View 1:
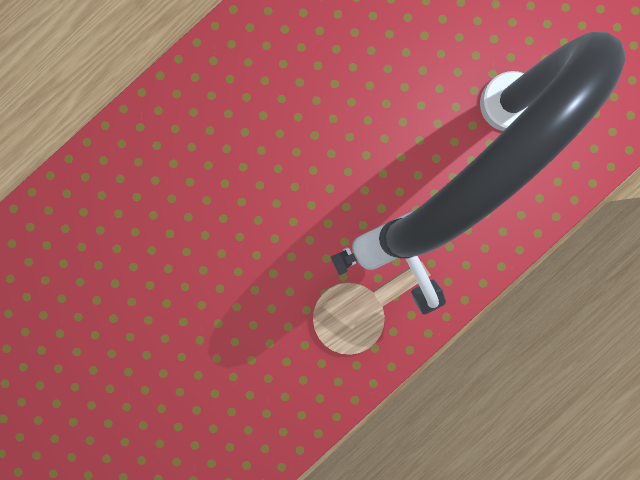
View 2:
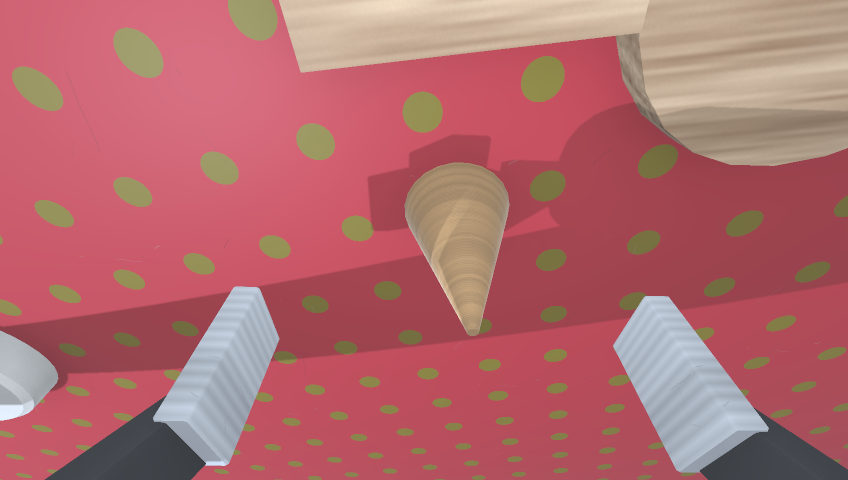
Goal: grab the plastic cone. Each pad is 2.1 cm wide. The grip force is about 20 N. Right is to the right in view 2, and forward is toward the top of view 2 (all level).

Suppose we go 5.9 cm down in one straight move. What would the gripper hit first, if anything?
The table
